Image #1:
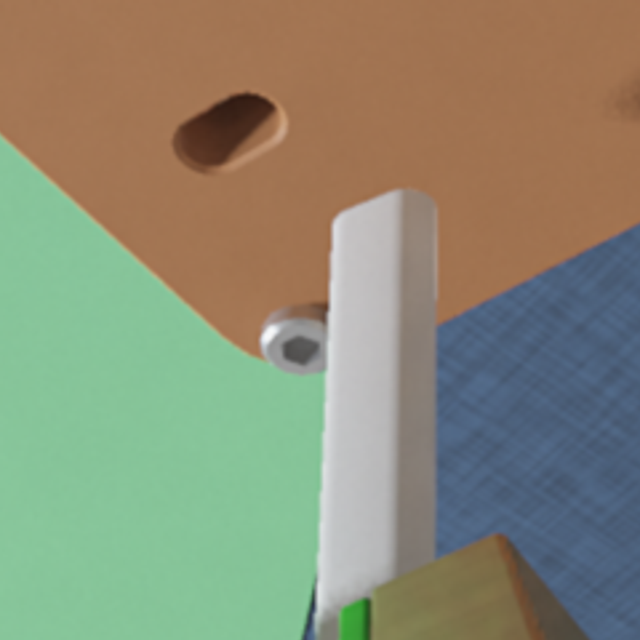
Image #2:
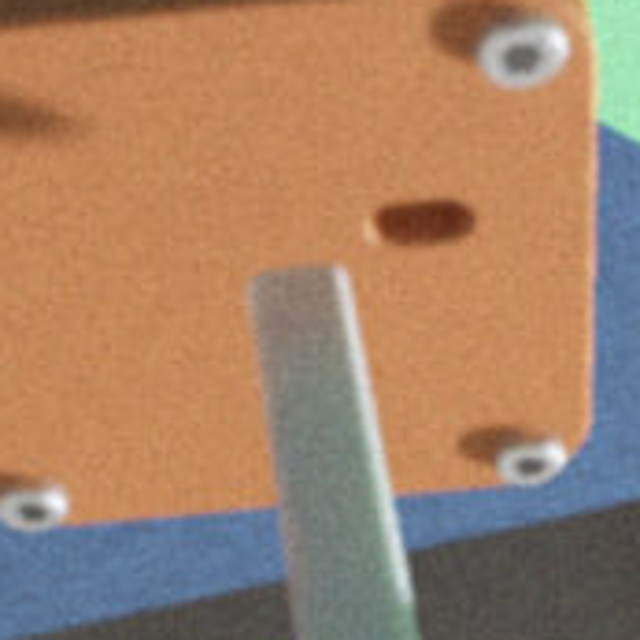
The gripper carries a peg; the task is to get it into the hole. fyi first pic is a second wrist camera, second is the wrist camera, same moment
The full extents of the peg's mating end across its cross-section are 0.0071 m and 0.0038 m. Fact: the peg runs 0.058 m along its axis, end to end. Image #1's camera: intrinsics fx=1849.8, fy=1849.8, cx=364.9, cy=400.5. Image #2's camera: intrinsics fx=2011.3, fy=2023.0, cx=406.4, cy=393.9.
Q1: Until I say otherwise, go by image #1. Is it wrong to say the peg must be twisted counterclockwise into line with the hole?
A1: No

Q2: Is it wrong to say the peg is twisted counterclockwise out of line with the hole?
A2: Yes

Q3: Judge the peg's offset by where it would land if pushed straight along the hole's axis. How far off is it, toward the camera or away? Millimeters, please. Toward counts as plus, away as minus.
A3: +1.9 mm

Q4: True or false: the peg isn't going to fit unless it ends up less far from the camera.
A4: False

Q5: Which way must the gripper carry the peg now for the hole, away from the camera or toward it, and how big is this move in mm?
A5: Away from the camera, 1.9 mm.

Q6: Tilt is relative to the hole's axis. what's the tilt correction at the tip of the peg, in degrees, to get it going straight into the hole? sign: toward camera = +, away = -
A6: -9.1°

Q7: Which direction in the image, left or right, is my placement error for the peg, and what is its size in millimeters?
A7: Right, 10.6 mm

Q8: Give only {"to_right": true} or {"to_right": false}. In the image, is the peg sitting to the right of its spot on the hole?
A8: {"to_right": true}

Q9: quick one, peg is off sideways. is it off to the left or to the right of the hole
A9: to the right
